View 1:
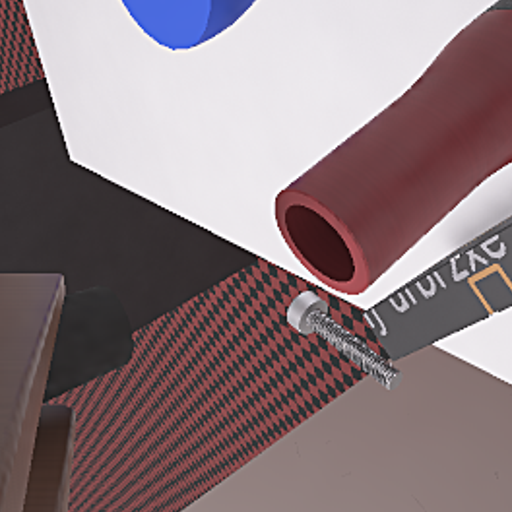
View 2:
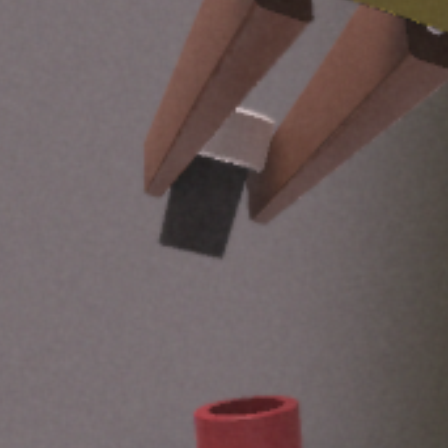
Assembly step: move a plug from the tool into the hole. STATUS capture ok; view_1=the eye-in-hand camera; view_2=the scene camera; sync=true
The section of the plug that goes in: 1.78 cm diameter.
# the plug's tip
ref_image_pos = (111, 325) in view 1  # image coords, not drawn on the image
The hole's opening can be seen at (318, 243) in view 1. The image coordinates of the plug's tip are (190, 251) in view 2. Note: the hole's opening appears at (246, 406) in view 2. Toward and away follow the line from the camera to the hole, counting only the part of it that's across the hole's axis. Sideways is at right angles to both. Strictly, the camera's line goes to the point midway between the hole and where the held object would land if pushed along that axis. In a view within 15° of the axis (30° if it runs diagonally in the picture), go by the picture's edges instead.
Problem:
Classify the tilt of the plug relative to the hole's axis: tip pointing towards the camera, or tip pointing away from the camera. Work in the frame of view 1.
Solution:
away

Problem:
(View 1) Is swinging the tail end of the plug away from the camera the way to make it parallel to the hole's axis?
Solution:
yes

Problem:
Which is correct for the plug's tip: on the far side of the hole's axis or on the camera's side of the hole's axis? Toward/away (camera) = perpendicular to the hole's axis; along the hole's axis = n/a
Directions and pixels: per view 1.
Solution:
far side

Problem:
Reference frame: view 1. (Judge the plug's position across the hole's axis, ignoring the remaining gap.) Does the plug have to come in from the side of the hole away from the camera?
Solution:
Yes

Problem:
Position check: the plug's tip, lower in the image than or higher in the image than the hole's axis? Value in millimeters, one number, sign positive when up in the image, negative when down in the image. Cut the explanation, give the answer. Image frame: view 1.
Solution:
13.6

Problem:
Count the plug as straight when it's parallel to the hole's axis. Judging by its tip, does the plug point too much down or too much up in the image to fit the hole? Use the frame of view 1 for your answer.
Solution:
down
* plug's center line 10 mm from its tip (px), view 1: (65, 342)
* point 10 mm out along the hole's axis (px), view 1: (283, 274)
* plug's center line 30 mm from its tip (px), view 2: (220, 138)
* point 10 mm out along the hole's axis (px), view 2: (243, 367)
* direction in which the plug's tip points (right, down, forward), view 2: [-0.22, 0.97, -0.13]
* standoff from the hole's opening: 37.2 mm
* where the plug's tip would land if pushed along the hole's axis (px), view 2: (202, 394)
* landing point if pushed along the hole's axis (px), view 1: (246, 217)

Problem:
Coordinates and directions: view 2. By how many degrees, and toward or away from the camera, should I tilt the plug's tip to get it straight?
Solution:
8 degrees, away from the camera.

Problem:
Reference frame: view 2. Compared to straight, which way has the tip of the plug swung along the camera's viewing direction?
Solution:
Toward the camera
